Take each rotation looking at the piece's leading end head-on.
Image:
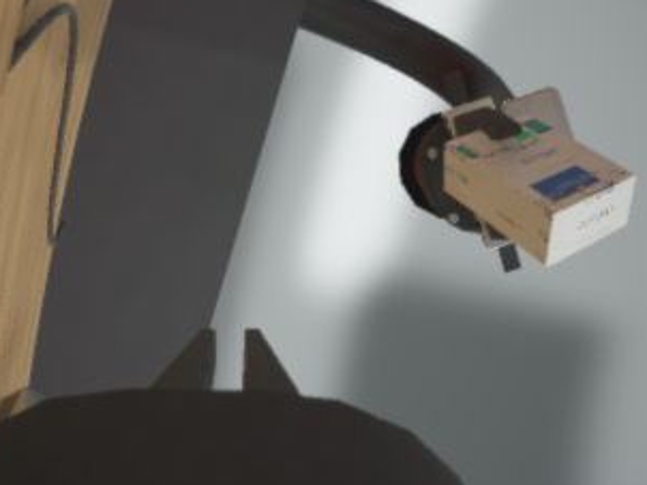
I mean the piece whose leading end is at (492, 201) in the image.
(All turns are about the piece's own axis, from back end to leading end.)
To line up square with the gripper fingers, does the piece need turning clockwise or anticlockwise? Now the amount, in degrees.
32° anticlockwise
